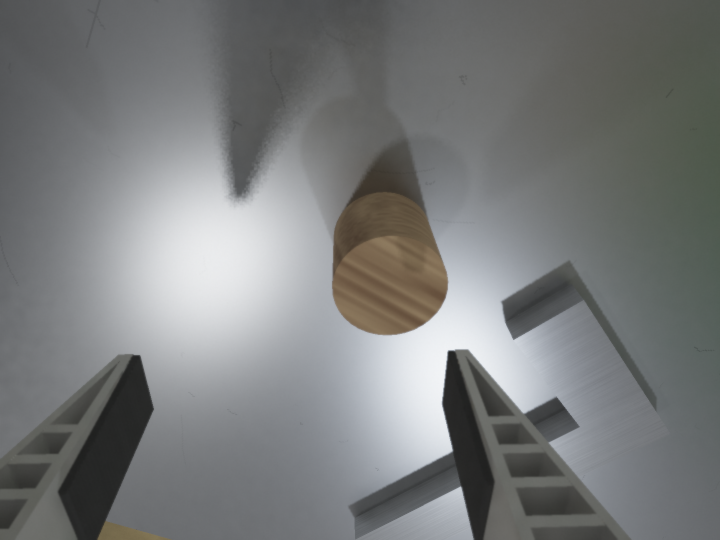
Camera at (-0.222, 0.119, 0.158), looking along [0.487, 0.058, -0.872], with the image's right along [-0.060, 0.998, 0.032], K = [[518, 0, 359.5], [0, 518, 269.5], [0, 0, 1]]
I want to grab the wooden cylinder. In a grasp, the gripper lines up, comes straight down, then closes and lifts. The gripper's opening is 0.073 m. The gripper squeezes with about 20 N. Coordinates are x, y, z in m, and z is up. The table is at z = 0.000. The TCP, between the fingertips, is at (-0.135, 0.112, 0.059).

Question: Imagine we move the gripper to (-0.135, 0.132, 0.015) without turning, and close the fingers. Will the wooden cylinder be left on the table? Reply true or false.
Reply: false

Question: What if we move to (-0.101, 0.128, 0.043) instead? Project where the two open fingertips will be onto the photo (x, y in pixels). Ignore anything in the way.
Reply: (235, 430) and (471, 426)

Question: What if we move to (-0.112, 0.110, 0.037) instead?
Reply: (175, 390) and (414, 386)
